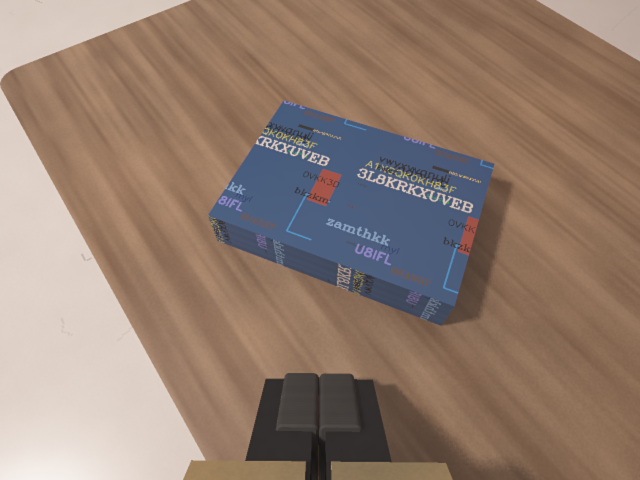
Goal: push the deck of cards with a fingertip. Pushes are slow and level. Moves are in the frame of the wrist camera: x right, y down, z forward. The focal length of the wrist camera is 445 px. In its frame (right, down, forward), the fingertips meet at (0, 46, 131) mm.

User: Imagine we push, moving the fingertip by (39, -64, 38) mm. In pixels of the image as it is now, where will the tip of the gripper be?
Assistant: (422, 193)

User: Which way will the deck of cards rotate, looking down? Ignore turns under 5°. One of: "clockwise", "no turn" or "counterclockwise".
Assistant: counterclockwise
